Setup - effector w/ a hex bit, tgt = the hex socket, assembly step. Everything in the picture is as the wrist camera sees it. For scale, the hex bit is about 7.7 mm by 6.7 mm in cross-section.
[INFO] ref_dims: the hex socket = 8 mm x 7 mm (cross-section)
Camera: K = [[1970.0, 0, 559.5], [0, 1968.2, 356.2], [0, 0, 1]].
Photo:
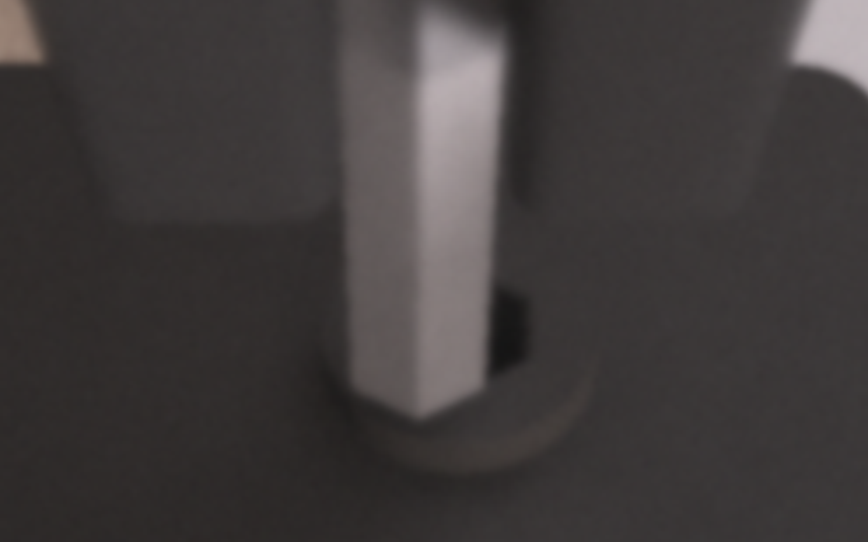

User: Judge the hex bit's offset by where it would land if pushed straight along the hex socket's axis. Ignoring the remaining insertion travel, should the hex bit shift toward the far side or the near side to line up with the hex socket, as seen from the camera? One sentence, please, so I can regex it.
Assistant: It should shift toward the far side.
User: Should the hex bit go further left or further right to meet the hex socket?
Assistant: right
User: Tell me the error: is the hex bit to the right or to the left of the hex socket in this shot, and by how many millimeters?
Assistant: To the left, 2.3 millimeters
